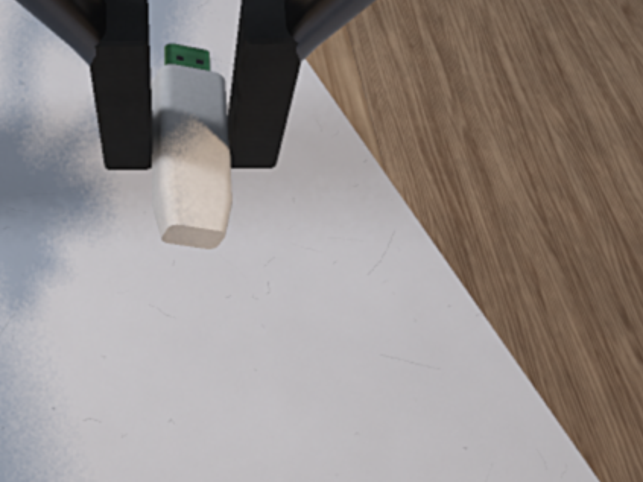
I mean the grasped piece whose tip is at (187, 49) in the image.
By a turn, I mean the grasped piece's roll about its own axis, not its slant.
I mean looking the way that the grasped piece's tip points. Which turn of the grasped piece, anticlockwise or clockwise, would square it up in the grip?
Anticlockwise
